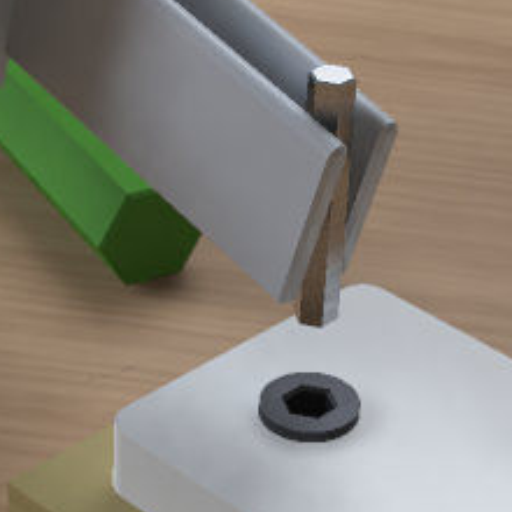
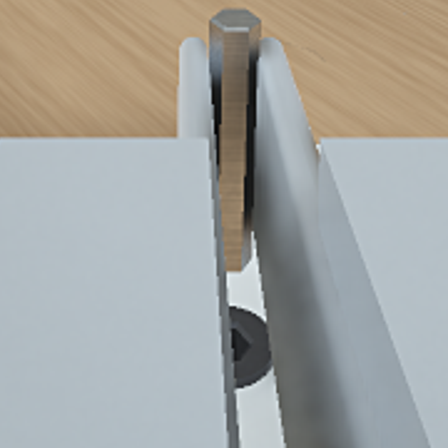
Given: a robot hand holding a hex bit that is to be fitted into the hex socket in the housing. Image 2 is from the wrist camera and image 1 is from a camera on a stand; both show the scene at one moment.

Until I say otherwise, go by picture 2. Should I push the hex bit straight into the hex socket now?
Yes. It's lined up and straight, so push it straight in.
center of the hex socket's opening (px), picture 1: (309, 401)
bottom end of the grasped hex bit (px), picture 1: (315, 317)
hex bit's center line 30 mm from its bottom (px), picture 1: (332, 77)
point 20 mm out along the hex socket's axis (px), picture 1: (320, 252)
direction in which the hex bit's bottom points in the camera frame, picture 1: [-0.11, 0.89, 0.45]
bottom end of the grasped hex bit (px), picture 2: (228, 260)
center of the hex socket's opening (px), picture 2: (224, 341)
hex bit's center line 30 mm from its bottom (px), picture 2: (235, 21)
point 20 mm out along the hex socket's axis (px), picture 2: (228, 198)
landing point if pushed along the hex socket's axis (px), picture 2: (226, 341)
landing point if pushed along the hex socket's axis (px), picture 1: (308, 401)
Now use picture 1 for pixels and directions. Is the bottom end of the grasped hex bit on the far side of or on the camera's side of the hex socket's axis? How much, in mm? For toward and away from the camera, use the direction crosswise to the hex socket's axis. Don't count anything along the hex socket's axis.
0 mm
